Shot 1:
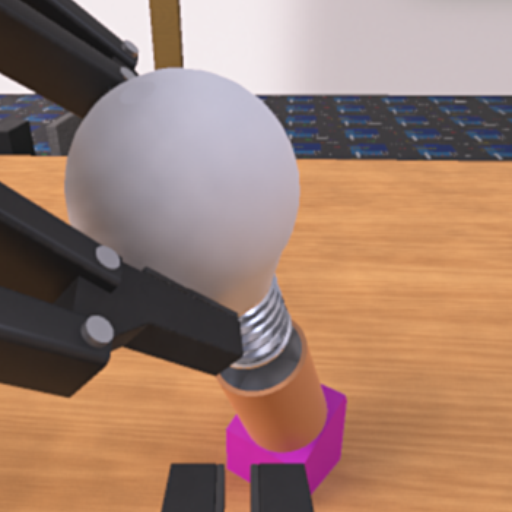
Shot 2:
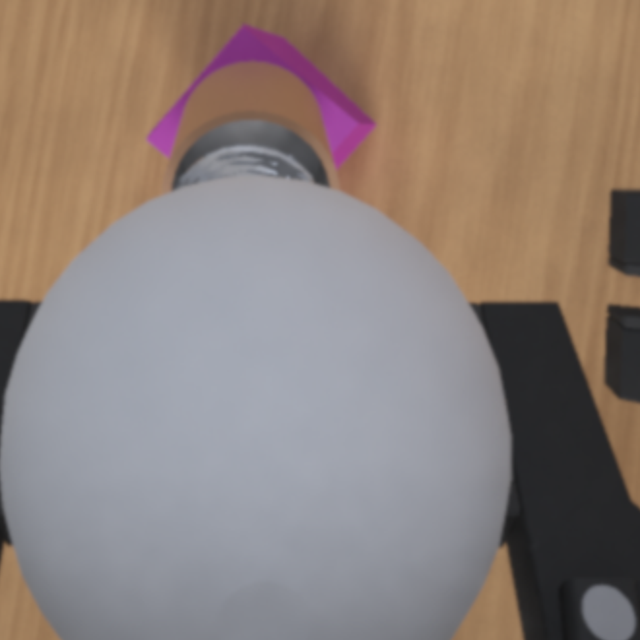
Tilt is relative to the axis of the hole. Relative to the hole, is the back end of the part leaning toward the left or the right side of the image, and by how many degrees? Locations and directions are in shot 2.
Toward the right side, 2 degrees
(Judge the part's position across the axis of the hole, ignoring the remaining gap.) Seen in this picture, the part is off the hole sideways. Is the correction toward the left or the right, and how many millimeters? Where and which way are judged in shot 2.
Toward the right, 0.7 mm
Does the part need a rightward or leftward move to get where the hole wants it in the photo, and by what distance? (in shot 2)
Rightward, 0.7 mm
